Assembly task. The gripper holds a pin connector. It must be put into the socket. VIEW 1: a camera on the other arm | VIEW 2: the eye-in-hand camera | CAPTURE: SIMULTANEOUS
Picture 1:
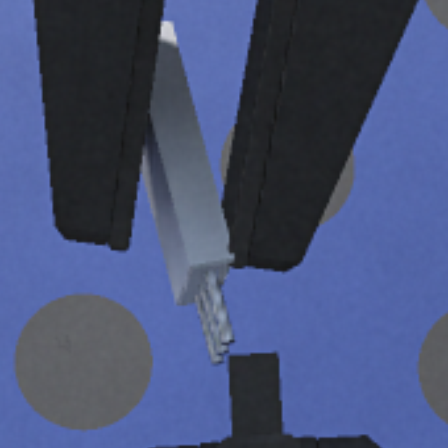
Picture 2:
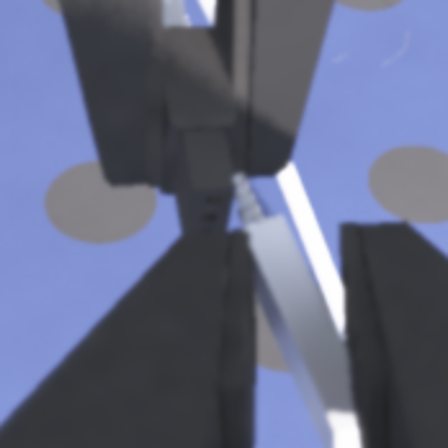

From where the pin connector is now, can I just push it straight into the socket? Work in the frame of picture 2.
No. Swing the pin connector's back end 11 degrees to the left and 3 degrees nearer to the camera, pivoting on its tip. Twist it 11 degrees clockwise, as seen from its back end. Move the pin connector 4.0 mm to the left and 4.3 mm further from the camera. Then push it straight in.

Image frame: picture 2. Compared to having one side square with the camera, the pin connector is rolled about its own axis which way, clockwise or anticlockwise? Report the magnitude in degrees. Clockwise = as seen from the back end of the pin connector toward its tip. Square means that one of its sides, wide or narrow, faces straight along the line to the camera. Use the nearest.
10 degrees clockwise
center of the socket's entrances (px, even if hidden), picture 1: (253, 367)
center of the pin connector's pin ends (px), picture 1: (223, 353)
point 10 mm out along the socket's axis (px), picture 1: (248, 273)
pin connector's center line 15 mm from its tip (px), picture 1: (186, 212)
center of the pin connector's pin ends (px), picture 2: (240, 194)
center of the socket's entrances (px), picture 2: (209, 218)
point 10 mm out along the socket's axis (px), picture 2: (223, 292)
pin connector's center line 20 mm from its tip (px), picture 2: (308, 343)
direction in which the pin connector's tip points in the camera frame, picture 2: [-0.39, -0.80, 0.46]
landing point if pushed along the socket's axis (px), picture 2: (239, 191)
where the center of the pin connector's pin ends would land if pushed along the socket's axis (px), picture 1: (223, 357)

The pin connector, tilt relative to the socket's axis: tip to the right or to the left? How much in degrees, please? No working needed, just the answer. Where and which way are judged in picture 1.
11 degrees right

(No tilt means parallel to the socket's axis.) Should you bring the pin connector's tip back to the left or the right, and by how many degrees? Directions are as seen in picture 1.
The left, 11°
